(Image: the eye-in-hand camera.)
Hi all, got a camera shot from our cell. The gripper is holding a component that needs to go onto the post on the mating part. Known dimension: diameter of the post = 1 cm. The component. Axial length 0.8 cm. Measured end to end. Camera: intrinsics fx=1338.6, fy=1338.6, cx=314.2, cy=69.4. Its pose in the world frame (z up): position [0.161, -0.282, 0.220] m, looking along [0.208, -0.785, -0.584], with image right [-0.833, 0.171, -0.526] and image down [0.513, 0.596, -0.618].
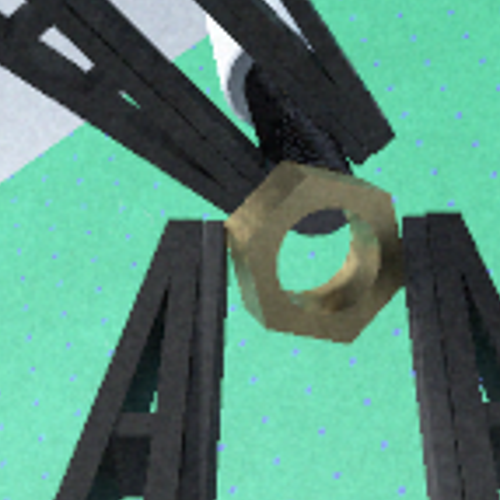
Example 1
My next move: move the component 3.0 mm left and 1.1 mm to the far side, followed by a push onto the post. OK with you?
Not yet. That move goes the wrong way. Tilt the component's tail end 14° left and 11° to the far side, pivoting on its leading end. Move the component 3.0 mm right and 1.1 mm to the far side. Then guide it straight on.

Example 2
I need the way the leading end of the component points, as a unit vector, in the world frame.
[0.41, -0.86, -0.31]

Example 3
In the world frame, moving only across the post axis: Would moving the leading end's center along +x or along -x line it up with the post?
-x

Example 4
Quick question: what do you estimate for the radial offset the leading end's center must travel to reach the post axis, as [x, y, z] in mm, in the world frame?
[-2.4, 0.2, -2.0]

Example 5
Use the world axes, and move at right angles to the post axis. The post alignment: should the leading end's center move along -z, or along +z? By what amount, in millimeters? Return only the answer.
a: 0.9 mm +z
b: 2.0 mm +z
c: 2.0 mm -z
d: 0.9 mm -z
c
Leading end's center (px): (302, 241)
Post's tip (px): (317, 200)
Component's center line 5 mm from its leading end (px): (317, 252)
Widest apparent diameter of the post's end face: 84 px
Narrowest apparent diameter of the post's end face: 74 px
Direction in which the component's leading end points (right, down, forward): [-0.33, -0.12, 0.94]
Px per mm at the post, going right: 8.8
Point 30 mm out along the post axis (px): (367, 347)
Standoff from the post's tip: 9.6 mm
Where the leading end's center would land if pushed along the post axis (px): (290, 200)
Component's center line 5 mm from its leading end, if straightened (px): (309, 264)
